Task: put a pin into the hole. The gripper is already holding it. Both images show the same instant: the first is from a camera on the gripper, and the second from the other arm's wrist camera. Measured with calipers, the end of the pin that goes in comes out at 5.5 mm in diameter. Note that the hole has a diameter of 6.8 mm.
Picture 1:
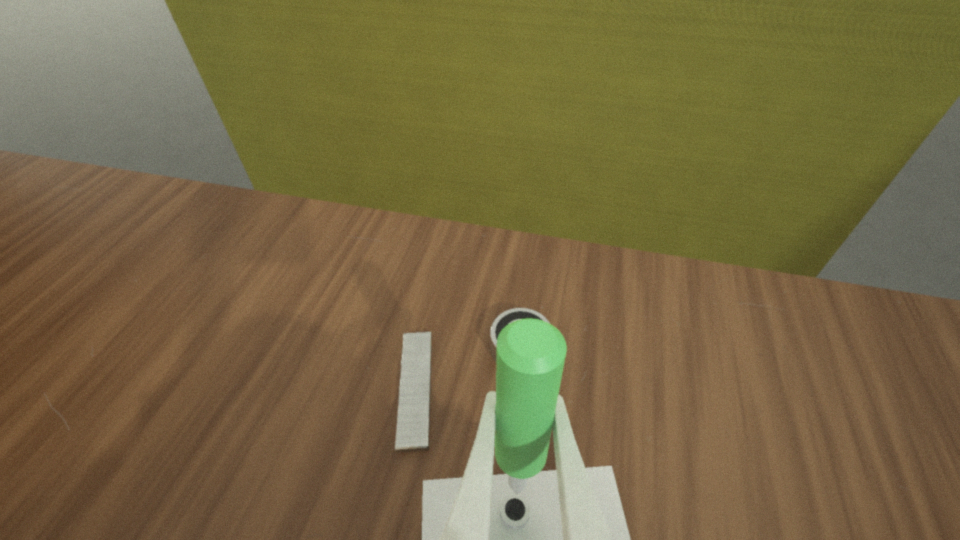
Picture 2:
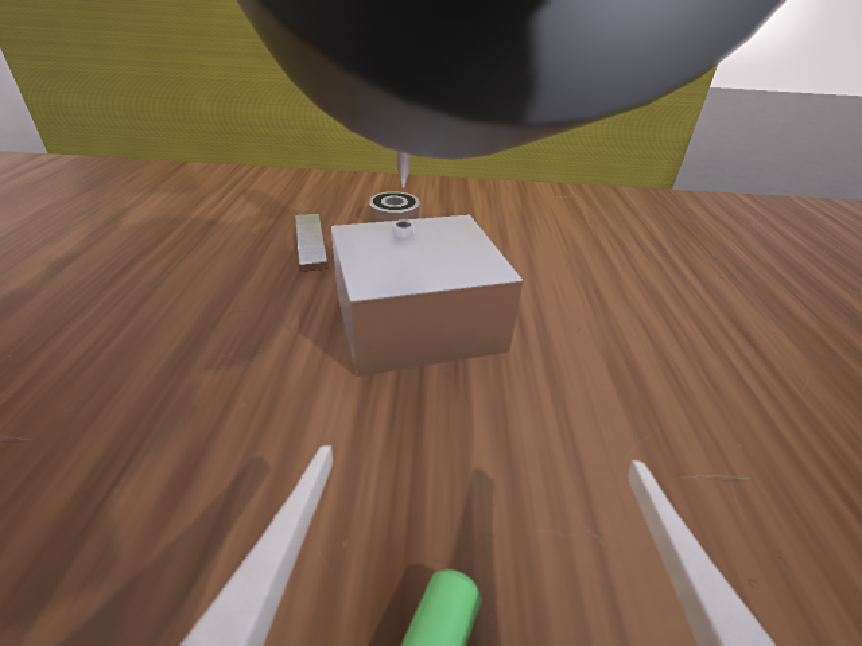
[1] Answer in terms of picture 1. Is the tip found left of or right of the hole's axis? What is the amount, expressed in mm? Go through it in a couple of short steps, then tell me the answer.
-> Tip at (516, 493), hole at (515, 509)
Gap along the axis ≈ 16.9 mm
Pushed straight in, it lands at (514, 509)
Its miss has a component of 0.5 px left
Scale that way ≈ 3.05 px/mm
Offset = 0.5 / 3.05 = 0.2 mm
Final answer: Left, 0.2 mm

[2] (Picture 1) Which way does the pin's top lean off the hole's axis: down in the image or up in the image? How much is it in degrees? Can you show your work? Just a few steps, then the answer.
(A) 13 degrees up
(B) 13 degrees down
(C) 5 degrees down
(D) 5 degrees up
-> Tip at (516, 493)
50 mm back along its center line: (525, 403)
If it were straight, that would be at (525, 421)
The difference has a component of 17.5 px up in the image
At about 4.29 px/mm, that's 17.5 / 4.29 = 4.1 mm
Its top leans asin(4.1 / 50) = 5° that way, so its tip points down in the image
Final answer: D
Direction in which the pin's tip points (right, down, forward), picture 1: [0.01, 0.74, 0.67]
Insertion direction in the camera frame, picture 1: [0.01, 0.68, 0.73]
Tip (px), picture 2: (403, 187)
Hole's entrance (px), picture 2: (403, 224)
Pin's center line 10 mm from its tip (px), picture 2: (403, 163)
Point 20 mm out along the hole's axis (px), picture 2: (403, 180)
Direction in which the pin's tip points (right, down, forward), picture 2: [-0.03, 0.84, 0.54]
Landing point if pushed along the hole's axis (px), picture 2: (403, 224)

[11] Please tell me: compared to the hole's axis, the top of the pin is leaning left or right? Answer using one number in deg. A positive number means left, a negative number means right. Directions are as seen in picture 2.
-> 1
